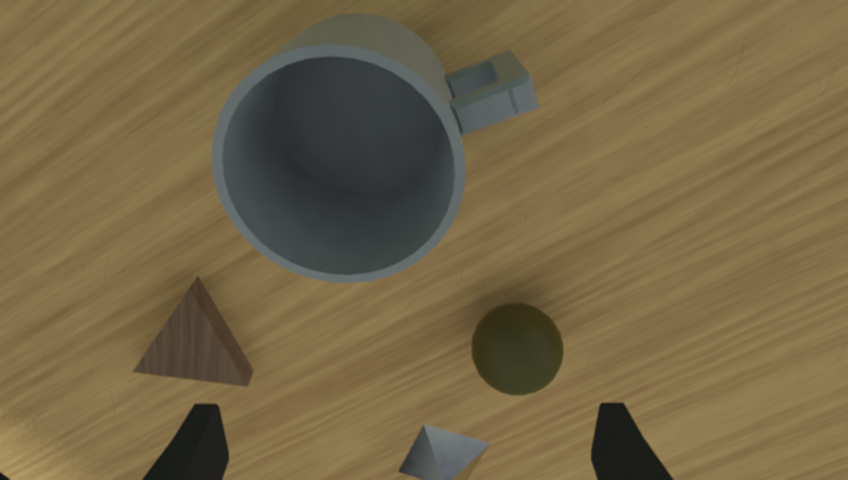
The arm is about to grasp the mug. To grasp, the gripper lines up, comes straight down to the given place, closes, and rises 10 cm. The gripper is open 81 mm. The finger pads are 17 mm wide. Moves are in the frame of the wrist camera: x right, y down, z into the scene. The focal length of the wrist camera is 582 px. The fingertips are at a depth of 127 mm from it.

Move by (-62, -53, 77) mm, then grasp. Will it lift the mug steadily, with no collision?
Yes
